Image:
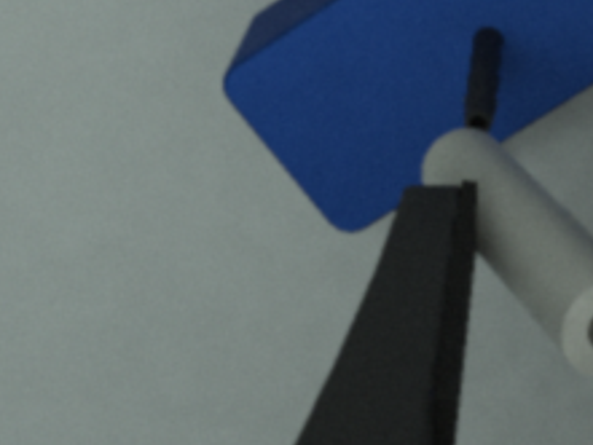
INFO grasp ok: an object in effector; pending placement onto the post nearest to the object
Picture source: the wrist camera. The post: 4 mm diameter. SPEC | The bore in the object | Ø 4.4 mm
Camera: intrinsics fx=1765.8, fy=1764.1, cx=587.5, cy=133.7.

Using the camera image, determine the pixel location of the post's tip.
[478, 123]
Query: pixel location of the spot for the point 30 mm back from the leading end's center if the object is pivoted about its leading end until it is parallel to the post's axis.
[444, 304]
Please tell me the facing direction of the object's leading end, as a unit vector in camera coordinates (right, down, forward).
[-0.36, -0.30, 0.88]
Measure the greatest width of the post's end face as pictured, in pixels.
28 px
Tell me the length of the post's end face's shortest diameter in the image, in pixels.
25 px
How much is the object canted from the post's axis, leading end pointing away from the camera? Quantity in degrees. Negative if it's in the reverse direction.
7.4
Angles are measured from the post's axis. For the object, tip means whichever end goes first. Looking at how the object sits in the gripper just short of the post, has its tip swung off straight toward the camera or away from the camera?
Its tip has swung 7.4° away from the camera.
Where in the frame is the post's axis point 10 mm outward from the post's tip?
[473, 159]
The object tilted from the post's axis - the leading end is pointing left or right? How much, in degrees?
Left, 19.7 deg
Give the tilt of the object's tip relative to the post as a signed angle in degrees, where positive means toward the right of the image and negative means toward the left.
-19.7°
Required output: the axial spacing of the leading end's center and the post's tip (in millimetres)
12.2 mm
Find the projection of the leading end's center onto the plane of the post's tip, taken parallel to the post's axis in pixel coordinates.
[468, 123]
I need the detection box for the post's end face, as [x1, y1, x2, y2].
[464, 110, 491, 136]
